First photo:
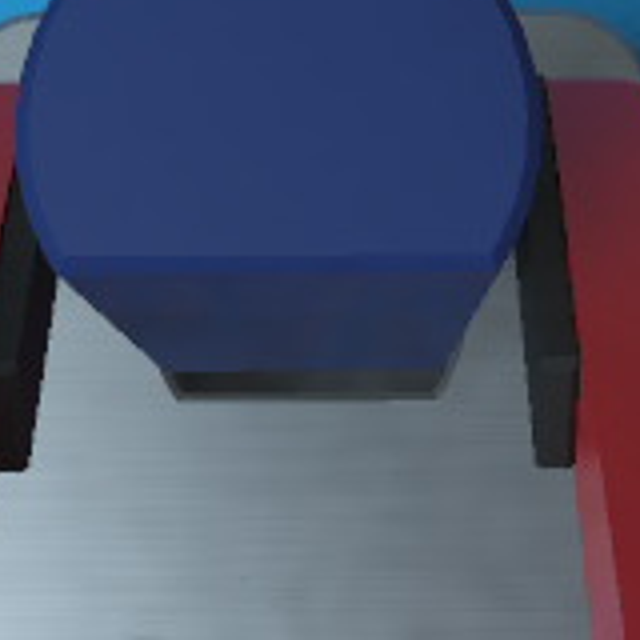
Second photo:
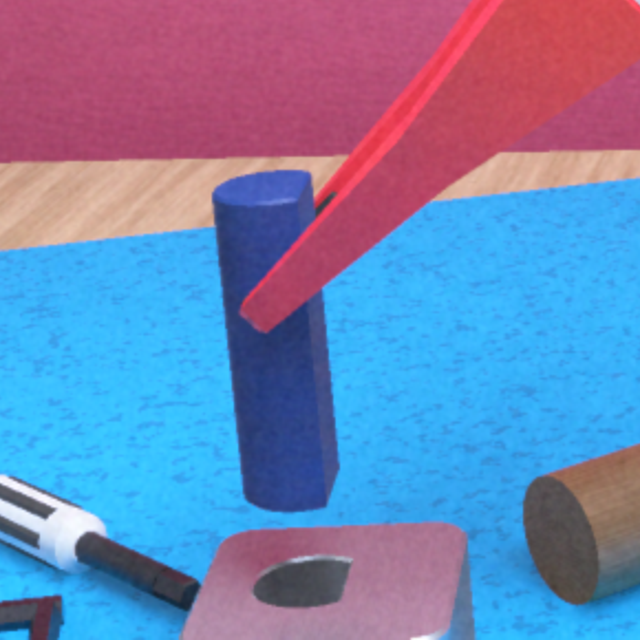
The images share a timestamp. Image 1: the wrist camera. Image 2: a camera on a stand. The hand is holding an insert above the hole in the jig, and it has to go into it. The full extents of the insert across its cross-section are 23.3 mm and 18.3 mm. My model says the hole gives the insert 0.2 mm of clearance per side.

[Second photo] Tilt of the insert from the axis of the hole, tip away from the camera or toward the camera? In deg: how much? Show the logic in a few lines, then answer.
If it were straight, the insert would be seen about 68° from end-on
It's seen about 68° from end-on
Its top leans 68 - 68 = 0°
Answer: 0°
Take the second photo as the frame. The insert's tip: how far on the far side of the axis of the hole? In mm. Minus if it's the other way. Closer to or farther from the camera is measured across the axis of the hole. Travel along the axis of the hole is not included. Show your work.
Tip at [301, 490], hole at [310, 581]
Gap along the axis ≈ 19.7 mm
Pushed straight in, it lands at [310, 580]
Its miss has a component of 0.2 px away from the camera
Scale that way ≈ 2.05 px/mm
Offset = 0.2 / 2.05 = 0.1 mm
Answer: 0.1
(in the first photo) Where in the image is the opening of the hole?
[307, 300]
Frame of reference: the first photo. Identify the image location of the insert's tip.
[303, 272]
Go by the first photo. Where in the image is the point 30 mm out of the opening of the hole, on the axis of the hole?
[298, 257]
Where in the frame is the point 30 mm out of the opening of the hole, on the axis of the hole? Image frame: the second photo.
[297, 443]
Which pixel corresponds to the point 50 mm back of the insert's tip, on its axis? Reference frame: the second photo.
[277, 254]
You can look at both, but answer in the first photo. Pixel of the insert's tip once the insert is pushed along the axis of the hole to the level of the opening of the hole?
[308, 298]
